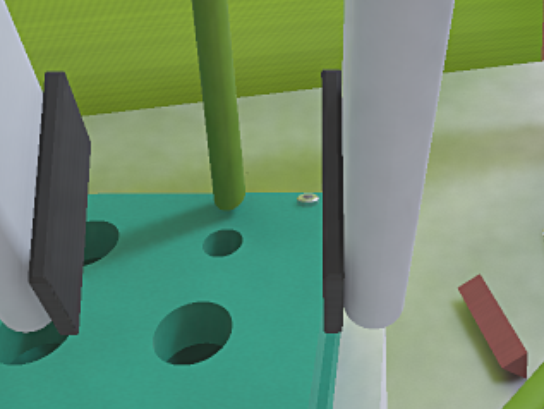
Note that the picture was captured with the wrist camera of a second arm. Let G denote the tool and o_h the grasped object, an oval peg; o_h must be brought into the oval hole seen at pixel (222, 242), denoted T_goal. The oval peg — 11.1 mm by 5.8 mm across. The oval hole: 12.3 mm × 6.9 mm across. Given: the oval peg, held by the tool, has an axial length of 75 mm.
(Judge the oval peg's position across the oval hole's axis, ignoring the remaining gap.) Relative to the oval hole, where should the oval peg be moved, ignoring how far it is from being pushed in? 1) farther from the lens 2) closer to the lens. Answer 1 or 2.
2
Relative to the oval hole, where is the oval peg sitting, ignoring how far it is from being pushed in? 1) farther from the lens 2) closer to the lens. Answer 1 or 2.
1
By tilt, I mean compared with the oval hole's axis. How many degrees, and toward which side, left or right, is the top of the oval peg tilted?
2 degrees, left
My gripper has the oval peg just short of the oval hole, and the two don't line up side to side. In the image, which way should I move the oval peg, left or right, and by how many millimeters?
Left, 2 mm
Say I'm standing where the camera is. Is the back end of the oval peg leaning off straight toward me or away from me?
Toward
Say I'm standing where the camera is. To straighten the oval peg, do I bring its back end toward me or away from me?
Away
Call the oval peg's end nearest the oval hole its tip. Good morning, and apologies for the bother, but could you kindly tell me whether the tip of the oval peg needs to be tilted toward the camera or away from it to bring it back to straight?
Toward
